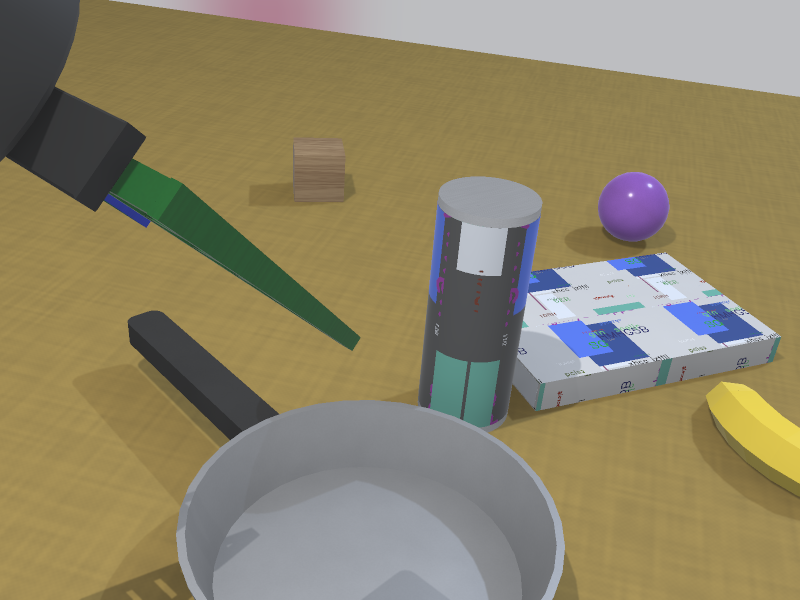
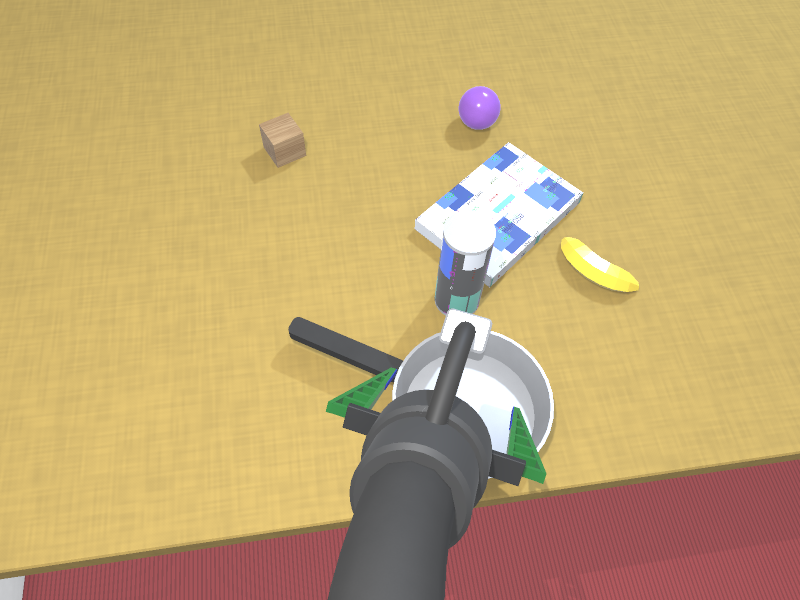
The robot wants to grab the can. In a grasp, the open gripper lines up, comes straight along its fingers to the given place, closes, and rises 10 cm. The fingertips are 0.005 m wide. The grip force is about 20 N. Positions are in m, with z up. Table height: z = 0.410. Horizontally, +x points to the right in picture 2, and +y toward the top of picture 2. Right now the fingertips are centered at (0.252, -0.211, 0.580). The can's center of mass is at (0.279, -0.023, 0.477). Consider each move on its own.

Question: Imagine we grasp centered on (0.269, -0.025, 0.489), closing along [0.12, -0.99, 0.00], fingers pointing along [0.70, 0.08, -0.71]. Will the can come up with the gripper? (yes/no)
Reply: yes

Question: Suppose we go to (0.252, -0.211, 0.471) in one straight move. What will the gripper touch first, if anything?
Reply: Nothing

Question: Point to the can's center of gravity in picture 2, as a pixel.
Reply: (462, 267)

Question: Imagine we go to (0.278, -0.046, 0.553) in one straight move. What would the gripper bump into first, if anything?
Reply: Nothing

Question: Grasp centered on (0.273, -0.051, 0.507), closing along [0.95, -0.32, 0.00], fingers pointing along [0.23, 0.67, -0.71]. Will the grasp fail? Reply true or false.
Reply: true

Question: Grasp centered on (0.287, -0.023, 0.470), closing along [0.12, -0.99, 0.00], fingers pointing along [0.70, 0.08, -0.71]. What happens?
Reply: It's held firmly, and lifts cleanly.
